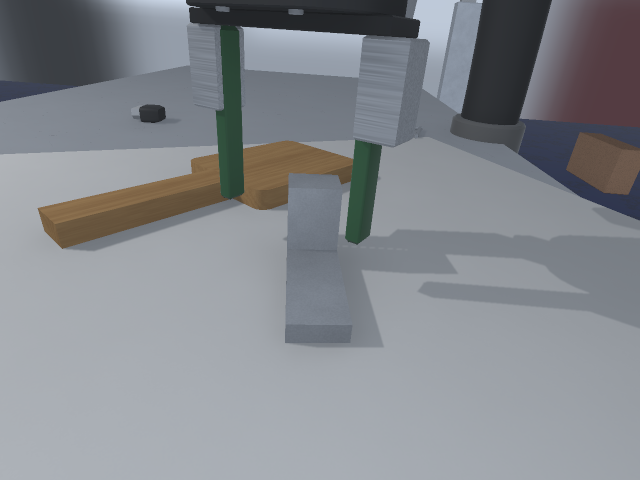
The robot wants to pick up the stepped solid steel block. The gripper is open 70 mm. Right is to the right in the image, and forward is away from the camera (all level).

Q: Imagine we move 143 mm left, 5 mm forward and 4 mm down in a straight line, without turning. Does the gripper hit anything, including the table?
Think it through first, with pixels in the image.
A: Path of the gripper's tip: (289, 216) to (7, 202)
Height above the table: 23 mm to 20 mm
Nothing is in the way.
Answer: No
